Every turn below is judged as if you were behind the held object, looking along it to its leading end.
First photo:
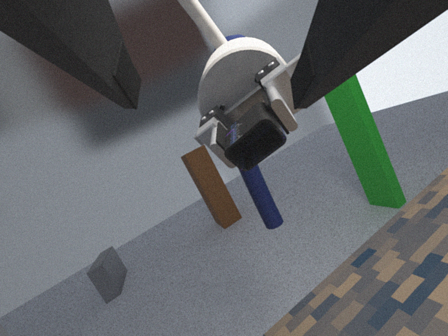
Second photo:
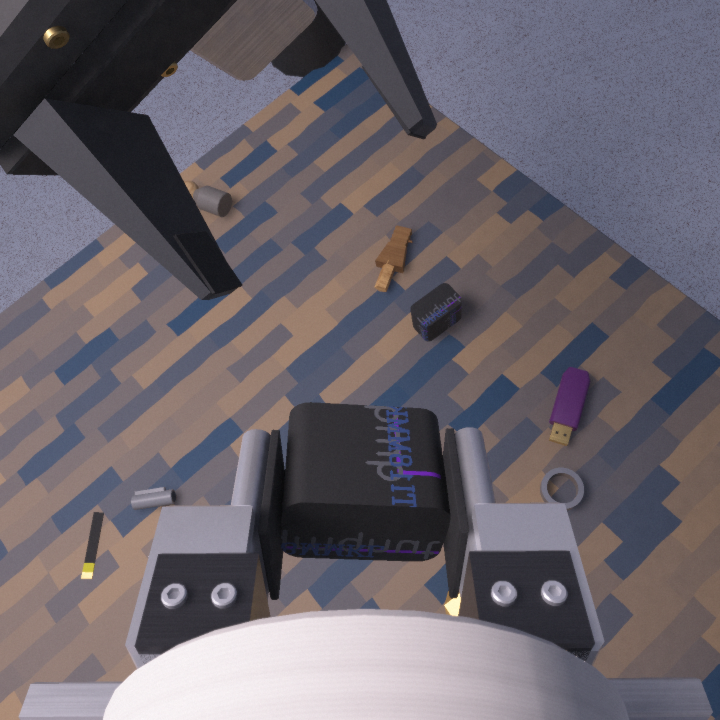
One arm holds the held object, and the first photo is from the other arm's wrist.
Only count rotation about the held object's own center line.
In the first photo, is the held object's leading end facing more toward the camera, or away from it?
Toward

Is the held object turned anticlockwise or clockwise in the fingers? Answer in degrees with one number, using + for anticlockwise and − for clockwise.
-6
